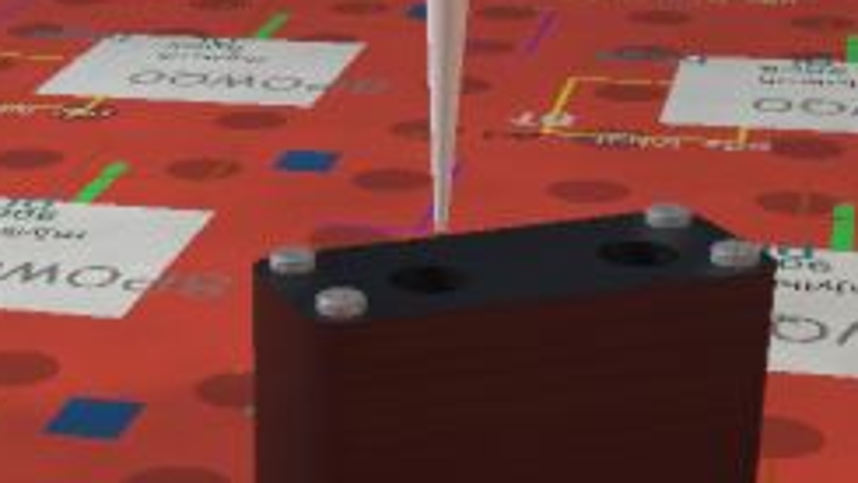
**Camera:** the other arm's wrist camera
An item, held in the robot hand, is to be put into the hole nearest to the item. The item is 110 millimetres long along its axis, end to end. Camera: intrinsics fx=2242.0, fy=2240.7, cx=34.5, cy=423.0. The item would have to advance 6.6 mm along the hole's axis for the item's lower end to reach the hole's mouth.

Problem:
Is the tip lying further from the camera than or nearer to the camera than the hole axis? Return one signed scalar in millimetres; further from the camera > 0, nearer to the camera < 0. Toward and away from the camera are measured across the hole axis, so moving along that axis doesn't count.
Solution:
1.1
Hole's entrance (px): [429, 279]
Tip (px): [441, 229]
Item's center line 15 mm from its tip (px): [444, 120]
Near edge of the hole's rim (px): [428, 293]
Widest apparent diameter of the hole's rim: 85 px
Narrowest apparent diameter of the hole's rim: 27 px
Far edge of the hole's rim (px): [429, 265]
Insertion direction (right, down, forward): [0.04, 0.92, 0.38]
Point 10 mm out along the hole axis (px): [431, 208]
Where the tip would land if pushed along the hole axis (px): [439, 276]
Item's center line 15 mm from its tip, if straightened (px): [444, 120]
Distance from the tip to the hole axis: 1.7 mm
